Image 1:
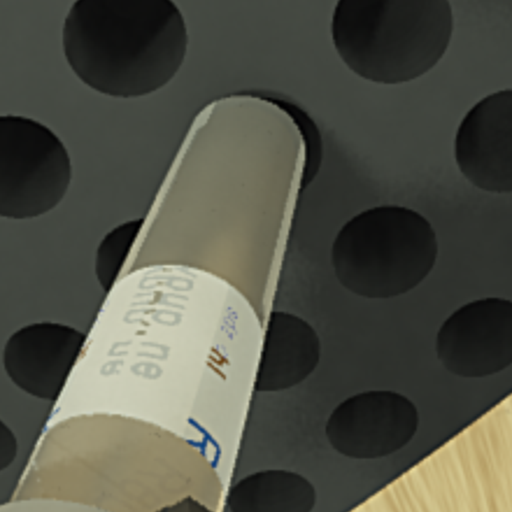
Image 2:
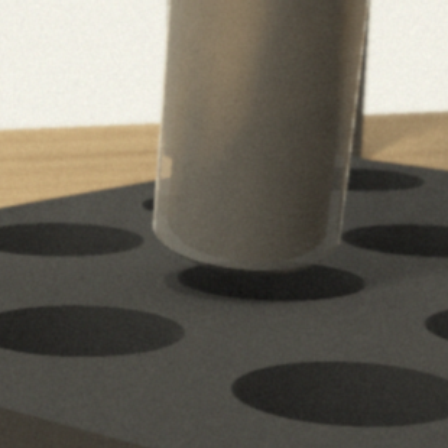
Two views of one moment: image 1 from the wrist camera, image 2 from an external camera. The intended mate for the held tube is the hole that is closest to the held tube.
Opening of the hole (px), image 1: [264, 152]
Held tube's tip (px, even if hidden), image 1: [246, 148]
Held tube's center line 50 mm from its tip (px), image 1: [187, 315]
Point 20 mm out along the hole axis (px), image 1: [272, 203]
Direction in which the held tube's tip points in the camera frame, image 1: [0.22, -0.55, 0.81]
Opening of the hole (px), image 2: [271, 279]
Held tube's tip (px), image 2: [245, 239]
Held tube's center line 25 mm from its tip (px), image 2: [265, 26]
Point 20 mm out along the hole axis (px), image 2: [278, 108]
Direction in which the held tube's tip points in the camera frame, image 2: [-0.06, 0.87, 0.48]
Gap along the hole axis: 5.5 mm
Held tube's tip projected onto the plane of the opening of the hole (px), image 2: [244, 286]
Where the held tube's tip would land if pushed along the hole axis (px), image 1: [245, 135]

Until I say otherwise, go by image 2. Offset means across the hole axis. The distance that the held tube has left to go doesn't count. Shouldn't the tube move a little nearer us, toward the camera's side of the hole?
No

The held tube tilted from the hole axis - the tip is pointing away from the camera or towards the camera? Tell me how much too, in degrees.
Away, 11.5 deg

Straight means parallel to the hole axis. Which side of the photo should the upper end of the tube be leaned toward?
The left.
